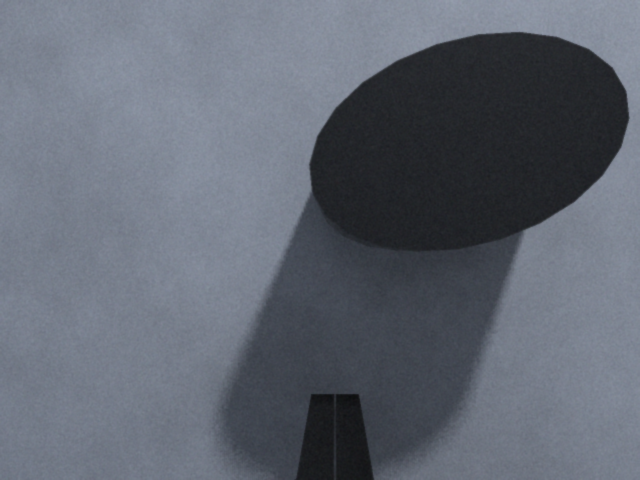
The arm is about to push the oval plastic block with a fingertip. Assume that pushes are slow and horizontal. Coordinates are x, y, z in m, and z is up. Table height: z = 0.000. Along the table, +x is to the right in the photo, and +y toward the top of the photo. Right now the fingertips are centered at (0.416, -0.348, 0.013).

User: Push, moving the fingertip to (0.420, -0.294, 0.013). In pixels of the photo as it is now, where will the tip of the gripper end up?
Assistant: (349, 210)

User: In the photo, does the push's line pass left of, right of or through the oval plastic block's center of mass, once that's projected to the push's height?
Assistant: Left of it

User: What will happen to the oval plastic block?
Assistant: It slides, and turns clockwise by about 15° (seen from above).
